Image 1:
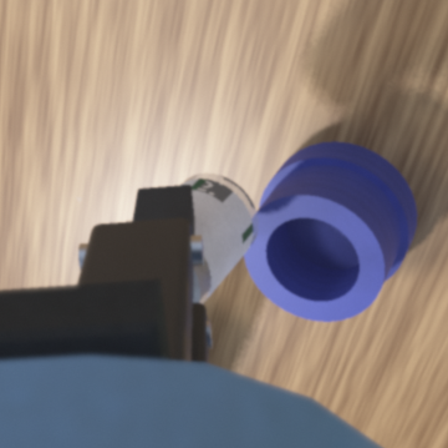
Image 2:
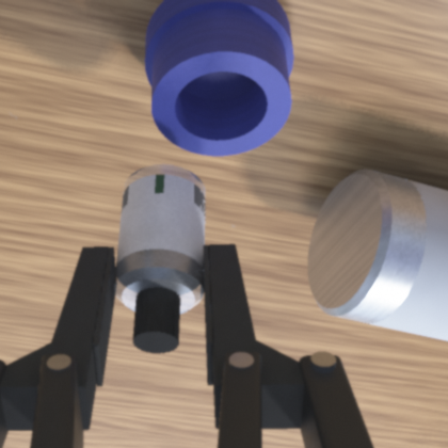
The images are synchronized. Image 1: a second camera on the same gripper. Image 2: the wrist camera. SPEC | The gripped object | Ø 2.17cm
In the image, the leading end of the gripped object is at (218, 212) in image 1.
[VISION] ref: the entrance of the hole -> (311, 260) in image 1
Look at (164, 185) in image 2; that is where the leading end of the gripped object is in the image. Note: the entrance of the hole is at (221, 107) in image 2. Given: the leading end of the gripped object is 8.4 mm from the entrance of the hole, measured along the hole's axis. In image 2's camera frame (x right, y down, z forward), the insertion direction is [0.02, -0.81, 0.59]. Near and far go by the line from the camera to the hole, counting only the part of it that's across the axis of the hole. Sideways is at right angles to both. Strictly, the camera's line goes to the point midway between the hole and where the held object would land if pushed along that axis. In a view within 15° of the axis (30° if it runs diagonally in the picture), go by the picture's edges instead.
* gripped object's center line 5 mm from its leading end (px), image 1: (209, 221)
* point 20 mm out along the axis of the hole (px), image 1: (284, 305)
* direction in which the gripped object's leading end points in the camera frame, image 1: [0.45, -0.46, 0.76]
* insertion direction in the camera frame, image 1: [0.42, -0.50, 0.76]
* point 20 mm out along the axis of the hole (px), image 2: (223, 166)
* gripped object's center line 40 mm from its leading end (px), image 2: (157, 316)
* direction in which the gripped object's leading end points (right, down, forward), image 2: [0.05, -0.82, 0.56]
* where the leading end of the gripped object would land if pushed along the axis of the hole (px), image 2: (165, 162)
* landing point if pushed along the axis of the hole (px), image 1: (231, 196)
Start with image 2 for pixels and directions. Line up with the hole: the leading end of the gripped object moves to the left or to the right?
right
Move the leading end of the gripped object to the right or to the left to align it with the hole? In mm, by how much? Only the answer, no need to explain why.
right, 14.9 mm
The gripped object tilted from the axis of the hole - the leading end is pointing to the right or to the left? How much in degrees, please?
right, 2°
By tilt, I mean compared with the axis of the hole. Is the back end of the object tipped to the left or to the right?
left
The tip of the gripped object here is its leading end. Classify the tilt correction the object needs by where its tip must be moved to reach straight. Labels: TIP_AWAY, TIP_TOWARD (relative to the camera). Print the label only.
TIP_AWAY
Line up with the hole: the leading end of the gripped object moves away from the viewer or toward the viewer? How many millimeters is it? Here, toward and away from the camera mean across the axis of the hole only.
toward, 19.6 mm
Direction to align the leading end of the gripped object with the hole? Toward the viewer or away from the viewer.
toward
